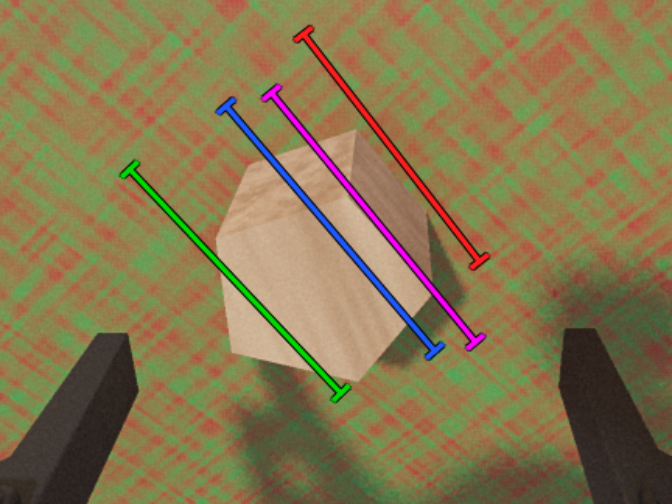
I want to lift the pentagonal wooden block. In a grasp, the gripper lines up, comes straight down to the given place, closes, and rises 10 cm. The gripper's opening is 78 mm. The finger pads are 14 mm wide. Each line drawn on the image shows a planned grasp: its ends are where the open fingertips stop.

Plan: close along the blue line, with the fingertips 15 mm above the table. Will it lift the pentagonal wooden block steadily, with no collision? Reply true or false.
true
